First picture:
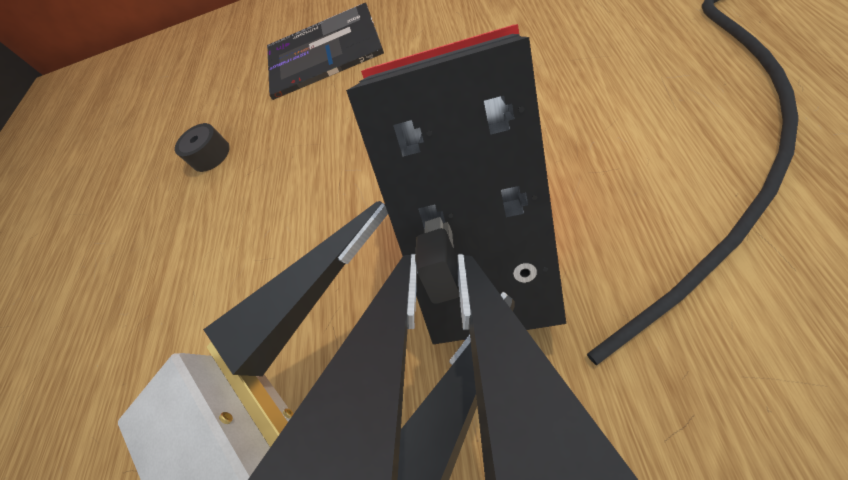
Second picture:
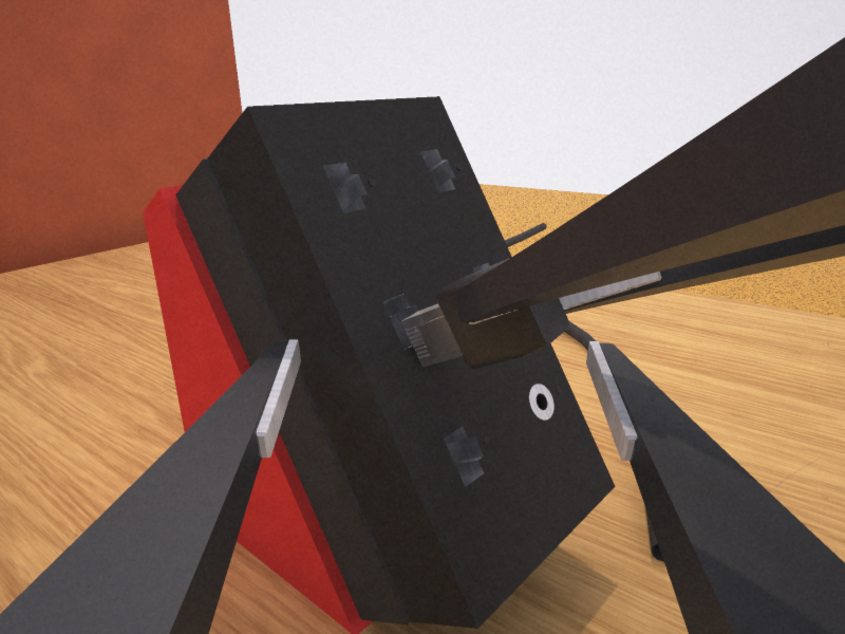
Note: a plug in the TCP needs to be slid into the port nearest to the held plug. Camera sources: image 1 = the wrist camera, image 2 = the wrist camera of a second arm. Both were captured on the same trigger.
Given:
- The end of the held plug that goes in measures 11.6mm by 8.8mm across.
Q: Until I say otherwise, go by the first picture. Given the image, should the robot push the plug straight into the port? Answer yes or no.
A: No. Tilt the plug's rear end 3° left and 3° to the near side, pivoting on its tip. Turn it 6° clockwise, as seen from its rear end. Move the plug 3.3 mm left and 4.4 mm to the near side. Then guide it straight in.
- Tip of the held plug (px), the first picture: (437, 230)
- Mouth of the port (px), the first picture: (430, 219)
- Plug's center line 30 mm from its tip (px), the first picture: (438, 273)
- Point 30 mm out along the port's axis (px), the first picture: (425, 257)
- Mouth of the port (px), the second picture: (404, 321)
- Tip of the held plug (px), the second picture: (419, 339)
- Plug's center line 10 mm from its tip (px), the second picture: (450, 328)
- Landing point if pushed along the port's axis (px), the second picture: (418, 339)
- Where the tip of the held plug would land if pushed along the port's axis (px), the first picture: (437, 230)
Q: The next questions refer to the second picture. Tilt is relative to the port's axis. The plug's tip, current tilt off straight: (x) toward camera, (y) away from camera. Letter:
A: x
